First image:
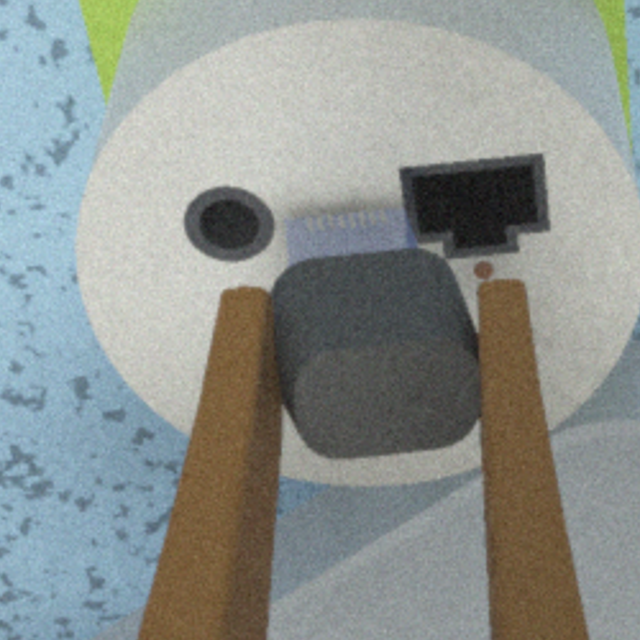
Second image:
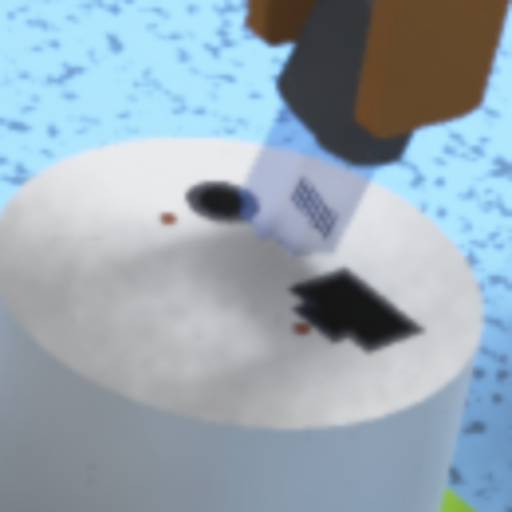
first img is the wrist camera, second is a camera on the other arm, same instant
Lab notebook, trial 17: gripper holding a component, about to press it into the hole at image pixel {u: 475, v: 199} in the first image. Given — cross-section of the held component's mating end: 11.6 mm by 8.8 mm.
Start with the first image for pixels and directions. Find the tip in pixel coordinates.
(346, 243)
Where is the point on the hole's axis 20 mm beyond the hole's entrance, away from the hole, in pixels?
(482, 322)
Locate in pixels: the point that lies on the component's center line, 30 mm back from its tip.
(384, 385)
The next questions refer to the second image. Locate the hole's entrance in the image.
(356, 309)
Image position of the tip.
(285, 224)
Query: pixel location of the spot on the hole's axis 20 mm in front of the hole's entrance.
(386, 163)
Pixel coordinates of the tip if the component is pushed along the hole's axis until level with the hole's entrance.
(279, 254)
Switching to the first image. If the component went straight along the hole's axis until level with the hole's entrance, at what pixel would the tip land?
(347, 219)
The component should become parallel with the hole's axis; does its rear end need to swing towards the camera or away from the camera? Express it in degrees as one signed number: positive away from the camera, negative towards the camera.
11
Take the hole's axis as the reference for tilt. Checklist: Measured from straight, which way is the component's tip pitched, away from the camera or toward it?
The tip is pitched 11° away from the camera.
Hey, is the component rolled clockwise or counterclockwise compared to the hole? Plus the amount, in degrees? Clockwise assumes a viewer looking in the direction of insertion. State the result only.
clockwise, 5°
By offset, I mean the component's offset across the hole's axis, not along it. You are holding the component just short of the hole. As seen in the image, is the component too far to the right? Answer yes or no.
No
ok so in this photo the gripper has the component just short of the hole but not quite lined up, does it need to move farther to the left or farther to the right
farther to the right
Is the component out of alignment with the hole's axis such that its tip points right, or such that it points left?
left
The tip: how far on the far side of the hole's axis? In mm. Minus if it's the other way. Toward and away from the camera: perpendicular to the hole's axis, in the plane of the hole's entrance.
2.3
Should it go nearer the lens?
Yes
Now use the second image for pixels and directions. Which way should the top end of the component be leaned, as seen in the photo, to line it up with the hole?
Left
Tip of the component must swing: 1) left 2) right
2
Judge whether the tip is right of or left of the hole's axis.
left
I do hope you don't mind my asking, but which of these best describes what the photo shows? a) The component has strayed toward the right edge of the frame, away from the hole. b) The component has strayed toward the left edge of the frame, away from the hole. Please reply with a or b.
b
